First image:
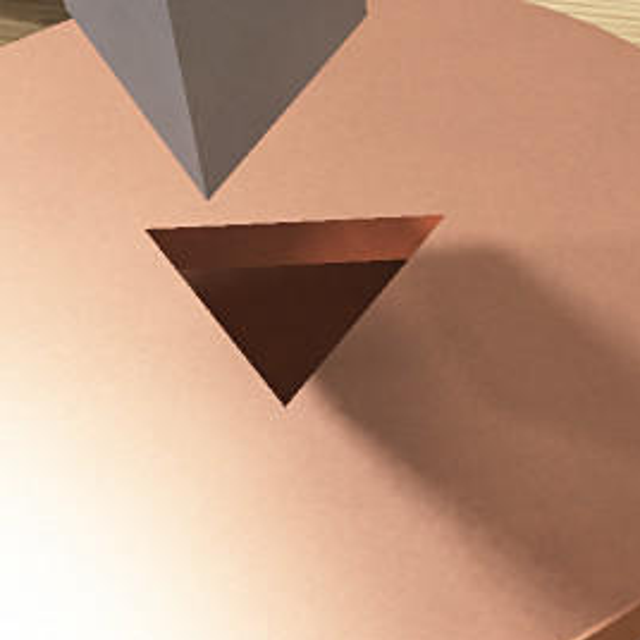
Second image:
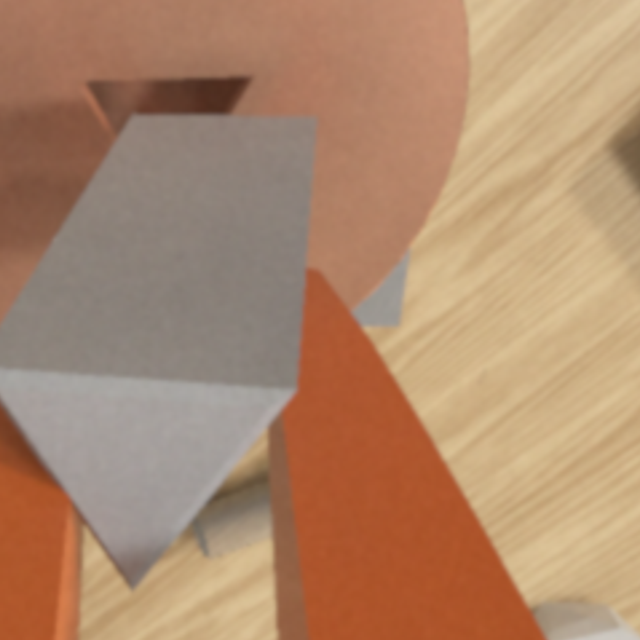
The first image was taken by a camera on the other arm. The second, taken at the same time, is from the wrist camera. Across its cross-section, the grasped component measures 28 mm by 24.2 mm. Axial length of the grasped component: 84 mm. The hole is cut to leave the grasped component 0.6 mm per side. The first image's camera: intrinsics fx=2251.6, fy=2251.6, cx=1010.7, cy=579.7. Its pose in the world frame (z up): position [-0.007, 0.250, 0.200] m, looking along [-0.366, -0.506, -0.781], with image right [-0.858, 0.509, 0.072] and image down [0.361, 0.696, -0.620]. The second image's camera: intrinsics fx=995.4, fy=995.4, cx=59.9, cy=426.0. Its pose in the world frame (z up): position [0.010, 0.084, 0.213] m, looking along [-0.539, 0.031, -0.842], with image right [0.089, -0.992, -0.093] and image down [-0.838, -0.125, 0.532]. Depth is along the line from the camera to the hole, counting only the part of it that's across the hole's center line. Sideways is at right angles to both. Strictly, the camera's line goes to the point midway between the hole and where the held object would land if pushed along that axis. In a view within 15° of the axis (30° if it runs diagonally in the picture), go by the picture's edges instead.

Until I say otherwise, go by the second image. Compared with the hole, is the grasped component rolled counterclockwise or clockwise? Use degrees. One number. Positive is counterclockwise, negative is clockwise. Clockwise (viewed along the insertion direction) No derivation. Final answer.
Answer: 0
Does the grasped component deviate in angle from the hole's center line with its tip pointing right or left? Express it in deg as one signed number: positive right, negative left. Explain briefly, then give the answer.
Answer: Tip at x=222, y=165
50 mm back along its center line: x=179, y=299
If it were straight, that would be at x=240, y=299
The difference has a component of 60.9 px left
At about 8.7 px/mm, that's 60.9 / 8.7 = 7.0 mm
Its back end leans asin(7.0 / 50) = 8° that way, so its tip points right
=> 8
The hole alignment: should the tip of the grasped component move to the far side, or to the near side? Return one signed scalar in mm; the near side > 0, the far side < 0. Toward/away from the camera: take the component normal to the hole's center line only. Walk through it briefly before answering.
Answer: The second image: tip at x=222, y=165, hole at x=164, y=130
The first image: tip at x=216, y=81, hole at x=292, y=280
Let g be the gap along the axis, d the offset away from the second image's camera, and s the offset to the right in the second image
s ≈ 9.1 mm
In the second image it looks 5.4 mm out along the axis: 0.27 g + 0.96 d - 0.09 s = 5.4
In the first image it looks 19.8 mm out along the axis: 0.73 g + 0.27 d + 0.63 s = 19.8
Solving: g = 18.8 mm, d = 1.2 mm
=> 1.2
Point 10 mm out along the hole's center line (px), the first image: x=274, y=206
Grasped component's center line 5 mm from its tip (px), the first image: x=209, y=43
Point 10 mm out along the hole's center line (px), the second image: x=163, y=147
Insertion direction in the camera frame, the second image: [0.09, -0.53, 0.84]
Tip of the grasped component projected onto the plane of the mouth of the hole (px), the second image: x=217, y=131
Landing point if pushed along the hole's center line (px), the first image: x=254, y=226
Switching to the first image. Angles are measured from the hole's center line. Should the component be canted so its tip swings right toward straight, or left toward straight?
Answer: Right
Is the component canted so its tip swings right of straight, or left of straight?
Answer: Left
